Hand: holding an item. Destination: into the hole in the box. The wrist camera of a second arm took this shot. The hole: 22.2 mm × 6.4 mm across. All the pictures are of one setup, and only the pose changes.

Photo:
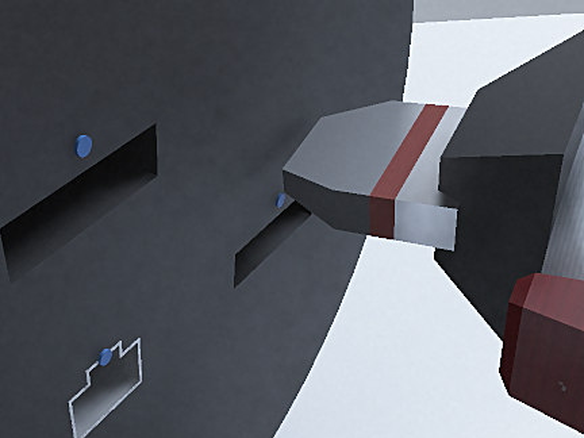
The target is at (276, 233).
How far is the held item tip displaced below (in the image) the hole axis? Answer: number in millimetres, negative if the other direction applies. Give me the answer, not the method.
-11.7
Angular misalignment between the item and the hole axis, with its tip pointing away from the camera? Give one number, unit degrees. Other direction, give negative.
-1
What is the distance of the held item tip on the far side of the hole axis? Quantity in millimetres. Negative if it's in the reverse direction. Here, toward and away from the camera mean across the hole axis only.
-7.7
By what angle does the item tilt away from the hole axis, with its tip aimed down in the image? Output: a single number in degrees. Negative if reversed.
11
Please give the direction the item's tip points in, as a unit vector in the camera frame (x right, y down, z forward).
[-0.85, -0.22, 0.48]

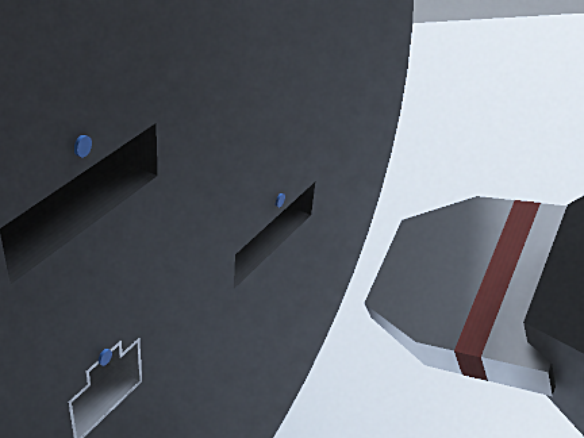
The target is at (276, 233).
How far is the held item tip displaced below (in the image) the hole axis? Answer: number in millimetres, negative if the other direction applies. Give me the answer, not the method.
-1.2
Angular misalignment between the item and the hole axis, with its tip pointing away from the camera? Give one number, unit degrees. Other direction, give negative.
8
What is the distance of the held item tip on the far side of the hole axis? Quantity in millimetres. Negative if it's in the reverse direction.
-5.8
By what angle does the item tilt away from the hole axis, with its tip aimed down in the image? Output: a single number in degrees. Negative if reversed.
11
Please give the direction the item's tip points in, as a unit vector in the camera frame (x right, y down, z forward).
[-0.77, -0.20, 0.60]

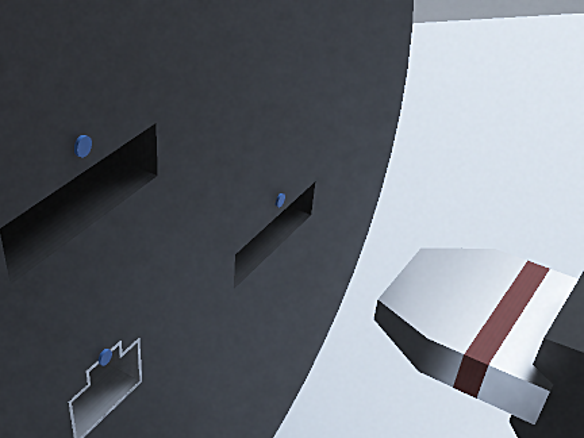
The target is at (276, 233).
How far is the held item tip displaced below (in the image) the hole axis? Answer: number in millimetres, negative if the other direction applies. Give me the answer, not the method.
0.0
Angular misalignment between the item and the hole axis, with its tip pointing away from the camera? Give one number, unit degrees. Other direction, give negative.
0
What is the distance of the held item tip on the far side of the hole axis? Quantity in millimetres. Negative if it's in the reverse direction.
0.0
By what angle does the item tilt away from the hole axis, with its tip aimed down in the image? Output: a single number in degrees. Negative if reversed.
0
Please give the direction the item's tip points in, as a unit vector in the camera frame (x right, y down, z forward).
[-0.79, -0.40, 0.47]

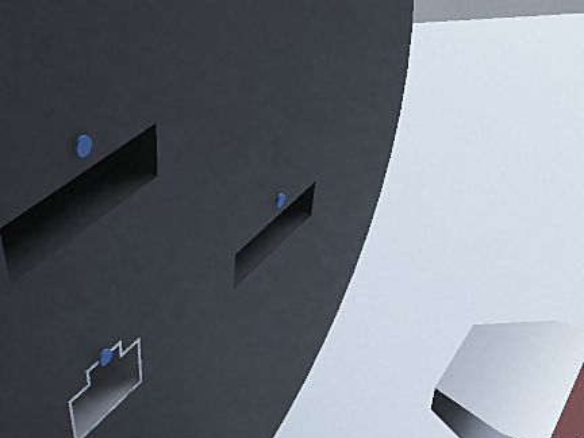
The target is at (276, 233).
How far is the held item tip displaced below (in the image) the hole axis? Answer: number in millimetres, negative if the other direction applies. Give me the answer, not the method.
7.0
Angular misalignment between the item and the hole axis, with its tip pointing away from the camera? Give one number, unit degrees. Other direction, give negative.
1
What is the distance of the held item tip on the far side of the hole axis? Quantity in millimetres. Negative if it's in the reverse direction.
-7.7
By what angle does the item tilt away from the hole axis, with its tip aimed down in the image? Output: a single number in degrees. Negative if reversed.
5
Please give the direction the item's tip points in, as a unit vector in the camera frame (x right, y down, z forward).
[-0.81, -0.31, 0.49]

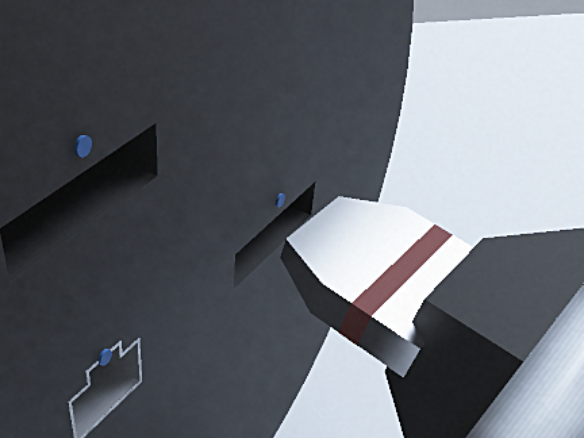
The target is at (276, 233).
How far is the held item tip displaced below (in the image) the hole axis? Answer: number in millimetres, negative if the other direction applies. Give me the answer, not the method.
-2.8
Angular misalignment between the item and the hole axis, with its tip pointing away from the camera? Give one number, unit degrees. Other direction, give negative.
-4
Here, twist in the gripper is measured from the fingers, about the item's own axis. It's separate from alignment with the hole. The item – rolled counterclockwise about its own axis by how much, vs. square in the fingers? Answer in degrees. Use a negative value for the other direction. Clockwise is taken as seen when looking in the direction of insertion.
0
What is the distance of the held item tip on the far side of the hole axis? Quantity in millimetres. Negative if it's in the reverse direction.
-2.3
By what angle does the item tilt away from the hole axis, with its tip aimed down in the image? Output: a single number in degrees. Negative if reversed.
-11
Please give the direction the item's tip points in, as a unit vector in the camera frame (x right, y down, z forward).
[-0.74, -0.56, 0.37]

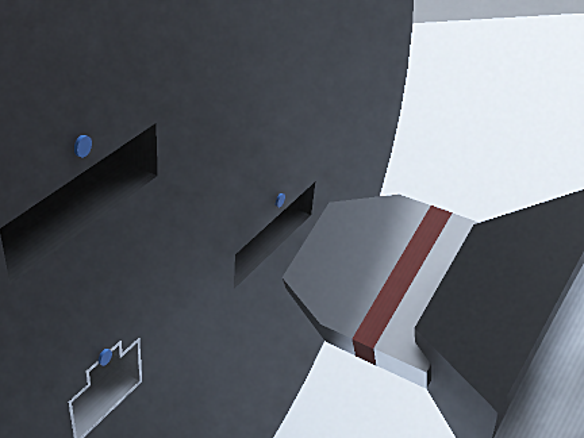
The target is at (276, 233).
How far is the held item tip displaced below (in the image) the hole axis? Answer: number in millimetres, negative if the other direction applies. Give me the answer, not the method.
-0.1
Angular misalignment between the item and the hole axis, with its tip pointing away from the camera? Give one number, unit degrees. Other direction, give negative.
0
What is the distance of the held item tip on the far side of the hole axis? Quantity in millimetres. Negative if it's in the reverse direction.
-2.6
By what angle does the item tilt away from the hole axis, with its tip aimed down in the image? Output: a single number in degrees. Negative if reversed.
0
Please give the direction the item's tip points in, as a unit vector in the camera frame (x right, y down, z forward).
[-0.79, -0.40, 0.47]
